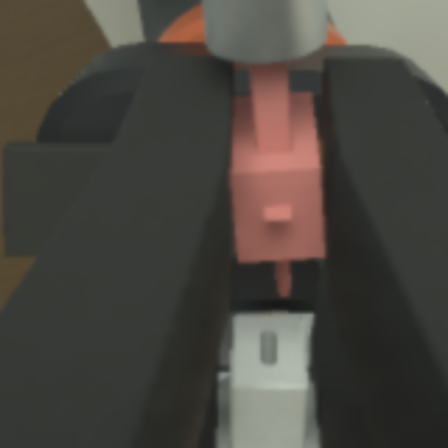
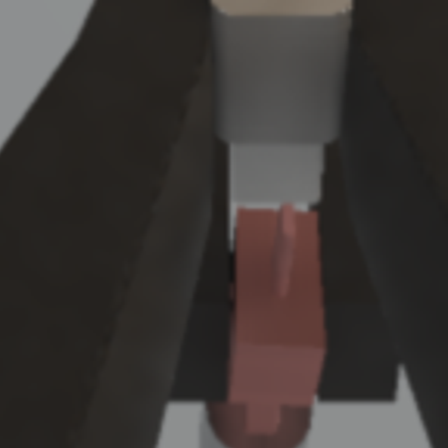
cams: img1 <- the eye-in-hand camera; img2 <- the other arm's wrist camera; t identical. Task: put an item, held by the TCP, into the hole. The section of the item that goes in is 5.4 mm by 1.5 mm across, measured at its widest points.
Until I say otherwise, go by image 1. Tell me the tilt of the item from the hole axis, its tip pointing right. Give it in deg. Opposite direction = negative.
5
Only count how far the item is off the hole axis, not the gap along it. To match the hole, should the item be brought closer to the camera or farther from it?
Closer
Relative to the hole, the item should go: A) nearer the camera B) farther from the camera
A
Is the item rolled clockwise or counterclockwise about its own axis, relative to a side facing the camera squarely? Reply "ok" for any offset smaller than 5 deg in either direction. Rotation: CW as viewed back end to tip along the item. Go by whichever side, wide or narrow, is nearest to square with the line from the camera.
ok
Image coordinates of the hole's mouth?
(268, 347)
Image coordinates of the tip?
(284, 284)
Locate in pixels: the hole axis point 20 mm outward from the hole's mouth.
(273, 182)
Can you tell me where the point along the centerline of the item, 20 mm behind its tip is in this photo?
(272, 114)
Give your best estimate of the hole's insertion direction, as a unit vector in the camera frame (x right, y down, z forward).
[-0.02, 0.92, 0.38]
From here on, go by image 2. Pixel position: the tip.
(288, 217)
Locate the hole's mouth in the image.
(273, 155)
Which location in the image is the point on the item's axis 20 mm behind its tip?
(267, 342)
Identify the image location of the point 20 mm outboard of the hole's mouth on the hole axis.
(270, 289)
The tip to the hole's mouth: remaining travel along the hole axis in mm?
7 mm
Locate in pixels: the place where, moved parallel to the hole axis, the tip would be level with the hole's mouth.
(290, 169)
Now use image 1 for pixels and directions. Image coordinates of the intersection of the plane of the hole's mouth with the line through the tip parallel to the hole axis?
(282, 337)
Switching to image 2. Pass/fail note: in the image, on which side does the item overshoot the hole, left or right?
Right
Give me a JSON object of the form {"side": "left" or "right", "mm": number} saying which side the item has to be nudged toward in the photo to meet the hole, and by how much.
{"side": "left", "mm": 2}
